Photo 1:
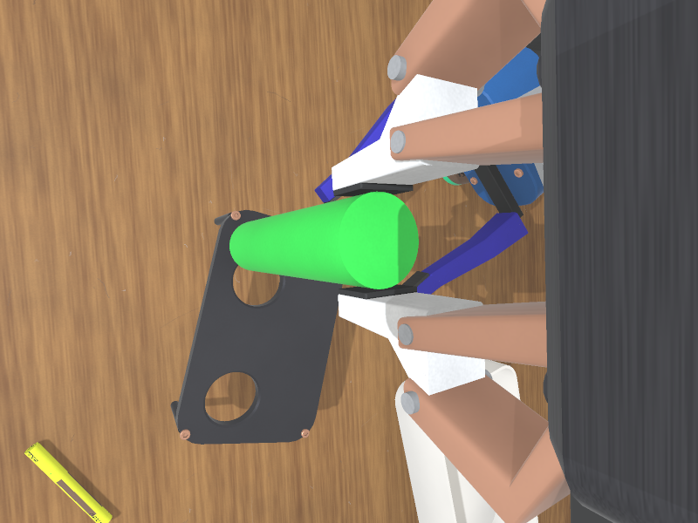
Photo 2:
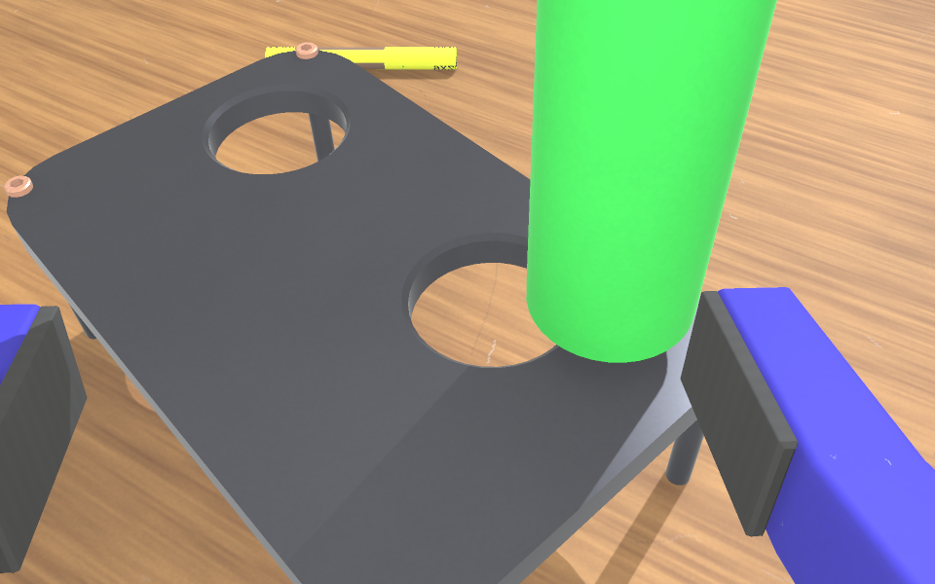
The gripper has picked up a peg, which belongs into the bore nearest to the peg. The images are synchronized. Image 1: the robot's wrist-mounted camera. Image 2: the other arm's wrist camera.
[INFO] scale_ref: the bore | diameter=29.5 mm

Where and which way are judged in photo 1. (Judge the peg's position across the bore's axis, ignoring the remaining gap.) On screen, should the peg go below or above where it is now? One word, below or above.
below

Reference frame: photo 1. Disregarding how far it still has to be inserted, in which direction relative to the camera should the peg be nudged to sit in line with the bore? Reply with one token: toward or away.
away
